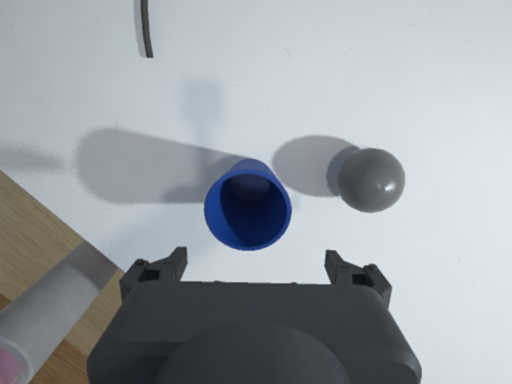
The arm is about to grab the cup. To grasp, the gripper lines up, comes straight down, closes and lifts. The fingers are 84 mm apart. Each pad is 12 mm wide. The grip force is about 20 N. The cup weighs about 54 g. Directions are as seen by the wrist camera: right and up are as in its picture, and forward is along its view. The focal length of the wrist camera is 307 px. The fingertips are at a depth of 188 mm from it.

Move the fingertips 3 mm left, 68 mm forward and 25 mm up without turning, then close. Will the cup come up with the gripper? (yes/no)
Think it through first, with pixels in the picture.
Open fingertips: (202, 208) and (303, 210)
Their height above the table: 72 mm
Way in: clear.
The fingers overlap it by 15 mm from their tips.
Width at the pads: 68 mm
Once gripped, the pads press on it head-on.
Weight: about 54 g
Center of mass: (249, 193), 5 mm horizontally from the middle of where it's gripped
The pads can hold that.
Answer: yes
